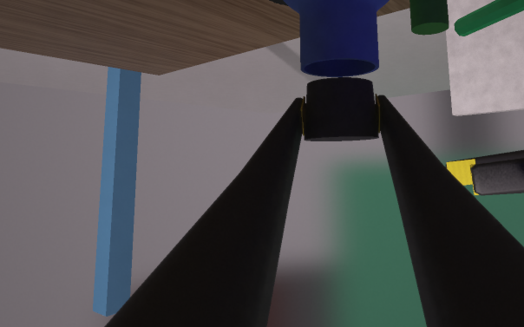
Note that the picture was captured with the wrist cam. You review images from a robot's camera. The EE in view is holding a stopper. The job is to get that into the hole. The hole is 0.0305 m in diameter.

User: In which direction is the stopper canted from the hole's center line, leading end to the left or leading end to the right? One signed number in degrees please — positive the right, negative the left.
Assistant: 0

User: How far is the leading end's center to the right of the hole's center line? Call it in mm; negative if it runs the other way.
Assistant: -0.3

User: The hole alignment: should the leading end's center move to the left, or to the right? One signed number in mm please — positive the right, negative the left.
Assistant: +0.3
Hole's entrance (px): [339, 68]
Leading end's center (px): [339, 84]
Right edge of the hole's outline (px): [375, 67]
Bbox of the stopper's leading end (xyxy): [307, 77, 372, 90]
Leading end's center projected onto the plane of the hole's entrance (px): [339, 68]
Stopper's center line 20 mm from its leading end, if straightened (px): [341, 131]
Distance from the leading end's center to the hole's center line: 0.4 mm
